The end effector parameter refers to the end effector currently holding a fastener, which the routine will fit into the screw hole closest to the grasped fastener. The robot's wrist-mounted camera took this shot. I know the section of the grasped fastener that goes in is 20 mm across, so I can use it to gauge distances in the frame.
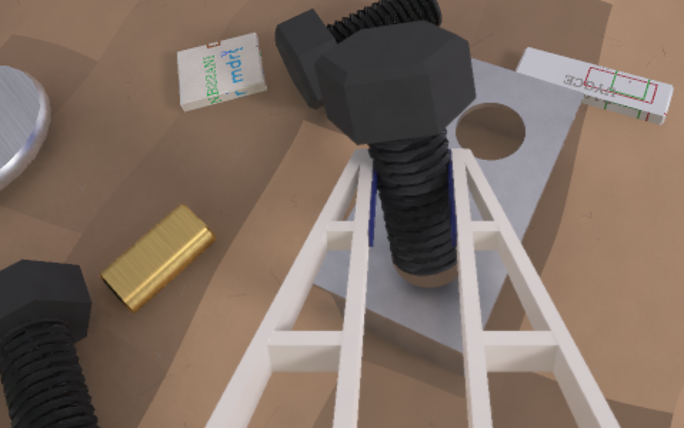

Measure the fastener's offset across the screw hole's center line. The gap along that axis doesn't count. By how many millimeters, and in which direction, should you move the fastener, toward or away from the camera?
4 mm away from the camera
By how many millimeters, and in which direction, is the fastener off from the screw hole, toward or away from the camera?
4 mm toward the camera
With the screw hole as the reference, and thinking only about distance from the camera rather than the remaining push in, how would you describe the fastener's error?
Closer to the camera than the target
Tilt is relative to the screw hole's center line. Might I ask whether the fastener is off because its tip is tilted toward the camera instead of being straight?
Yes
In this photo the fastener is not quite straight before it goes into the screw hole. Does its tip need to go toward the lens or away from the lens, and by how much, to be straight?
Away from the lens, 28°
